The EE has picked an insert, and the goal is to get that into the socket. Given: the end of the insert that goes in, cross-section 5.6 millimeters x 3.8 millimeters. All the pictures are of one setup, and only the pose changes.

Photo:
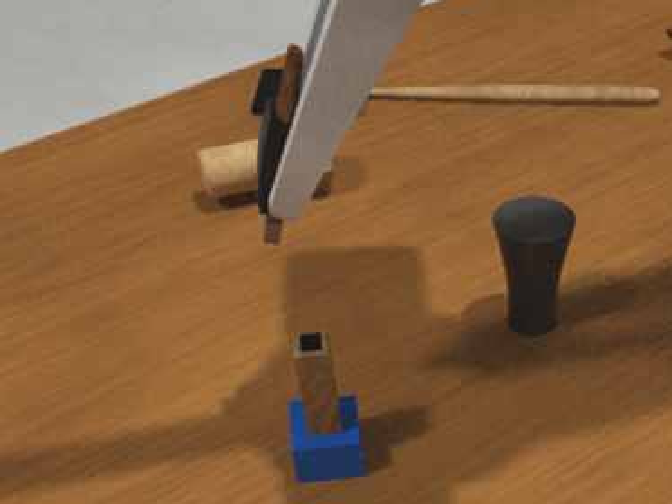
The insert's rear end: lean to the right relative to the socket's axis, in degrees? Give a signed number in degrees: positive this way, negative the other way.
15

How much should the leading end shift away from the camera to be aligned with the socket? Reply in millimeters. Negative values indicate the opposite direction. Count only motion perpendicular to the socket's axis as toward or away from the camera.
-16.9

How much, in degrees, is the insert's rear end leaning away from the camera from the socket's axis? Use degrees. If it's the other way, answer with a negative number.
-5

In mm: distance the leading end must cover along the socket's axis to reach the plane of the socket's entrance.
18.6 mm

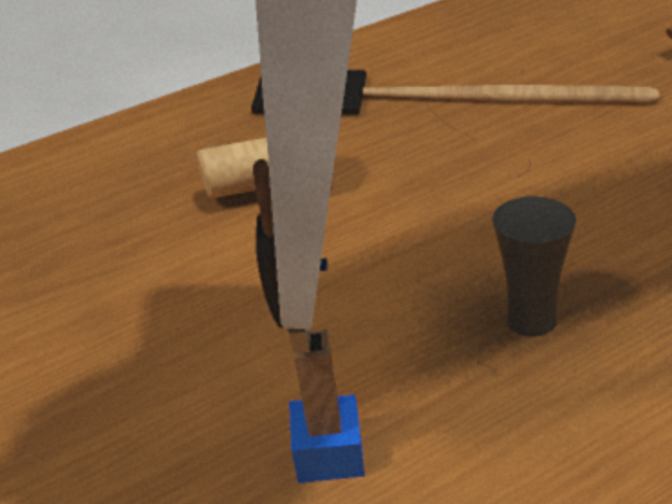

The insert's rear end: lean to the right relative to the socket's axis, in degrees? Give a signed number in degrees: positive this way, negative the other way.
-3

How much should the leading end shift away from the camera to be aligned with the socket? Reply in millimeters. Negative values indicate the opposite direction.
4.7

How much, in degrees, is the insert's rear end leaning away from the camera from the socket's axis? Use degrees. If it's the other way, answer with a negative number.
0

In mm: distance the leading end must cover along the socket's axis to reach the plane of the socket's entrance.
2.9 mm

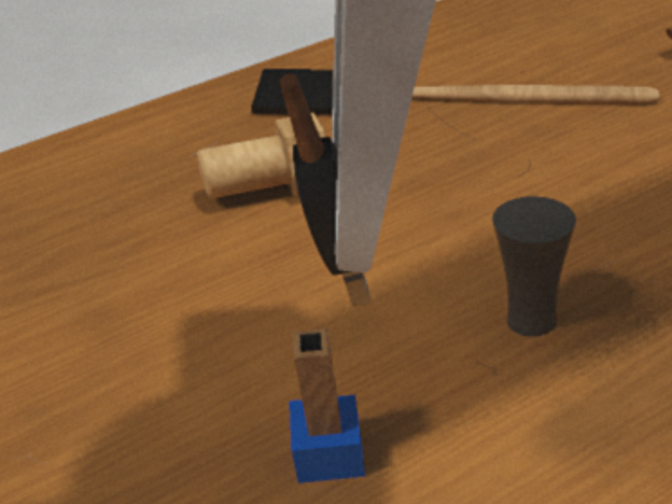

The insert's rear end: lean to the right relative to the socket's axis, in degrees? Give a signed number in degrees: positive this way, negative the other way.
-10

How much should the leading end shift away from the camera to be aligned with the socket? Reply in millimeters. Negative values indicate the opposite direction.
24.4

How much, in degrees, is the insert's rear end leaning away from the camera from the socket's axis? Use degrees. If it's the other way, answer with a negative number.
5

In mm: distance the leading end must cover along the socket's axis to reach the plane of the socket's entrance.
28.1 mm

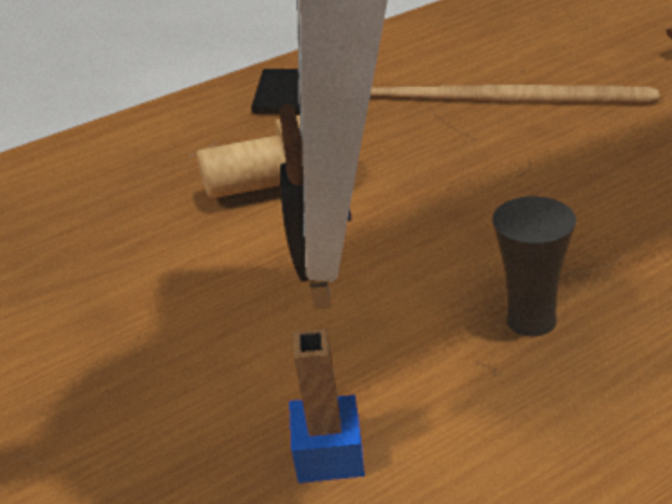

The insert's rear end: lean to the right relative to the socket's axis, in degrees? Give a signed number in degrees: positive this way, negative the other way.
-2

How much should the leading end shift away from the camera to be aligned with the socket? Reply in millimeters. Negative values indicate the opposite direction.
1.3

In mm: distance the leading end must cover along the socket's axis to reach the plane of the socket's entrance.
11.9 mm
